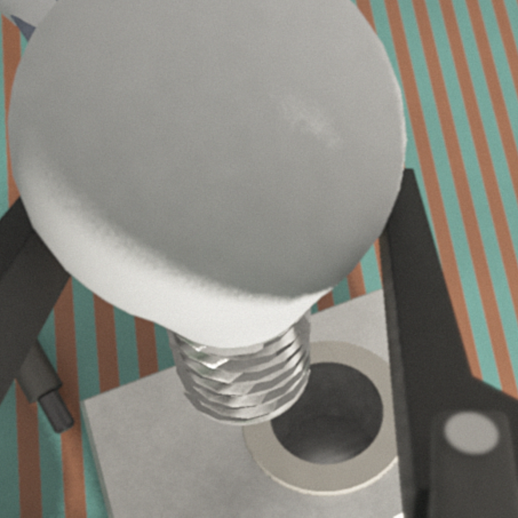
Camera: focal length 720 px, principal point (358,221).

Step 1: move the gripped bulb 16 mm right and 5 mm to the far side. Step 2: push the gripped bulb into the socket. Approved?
Yes. It's already straight, so go ahead.
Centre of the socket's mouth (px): (326,410)
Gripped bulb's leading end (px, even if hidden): (246,369)
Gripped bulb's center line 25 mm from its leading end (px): (235,288)
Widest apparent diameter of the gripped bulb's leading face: 122 px
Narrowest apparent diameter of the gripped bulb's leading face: 101 px
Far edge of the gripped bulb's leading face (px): (244,321)
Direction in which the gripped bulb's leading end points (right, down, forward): [-0.04, 0.71, 0.71]
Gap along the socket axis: 29 mm
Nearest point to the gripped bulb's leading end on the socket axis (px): (325,338)
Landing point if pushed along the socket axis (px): (257,440)
